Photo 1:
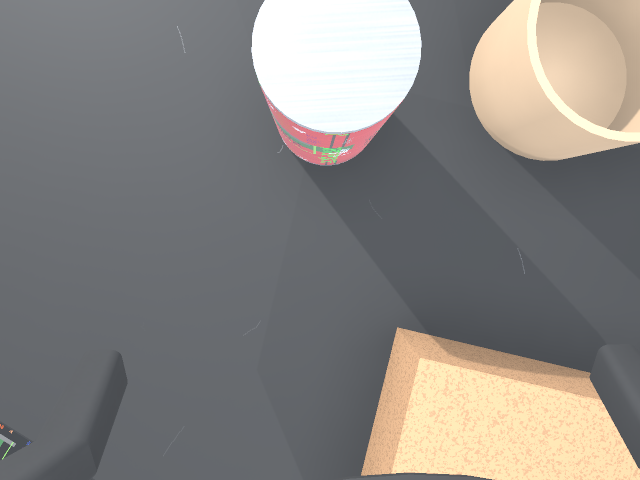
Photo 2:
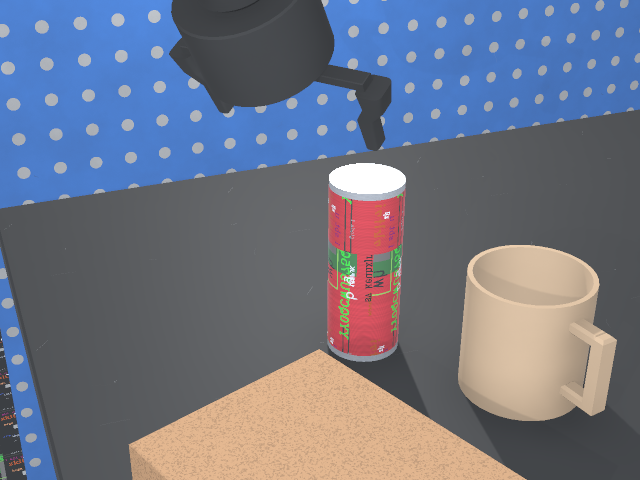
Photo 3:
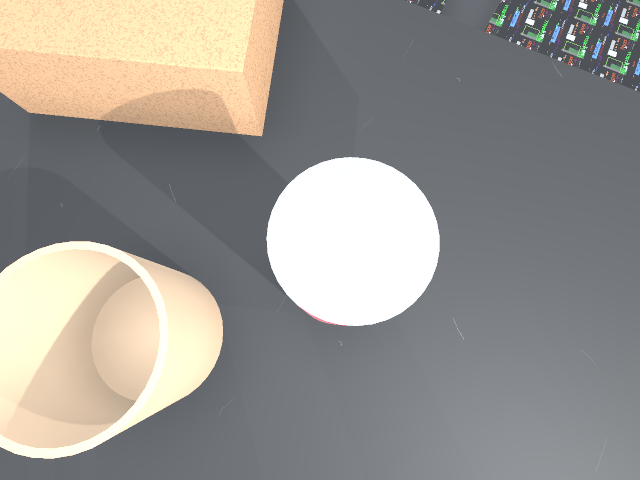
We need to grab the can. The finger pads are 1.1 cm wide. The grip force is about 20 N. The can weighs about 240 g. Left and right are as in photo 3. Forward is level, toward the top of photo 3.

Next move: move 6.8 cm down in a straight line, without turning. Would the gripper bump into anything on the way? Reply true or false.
false
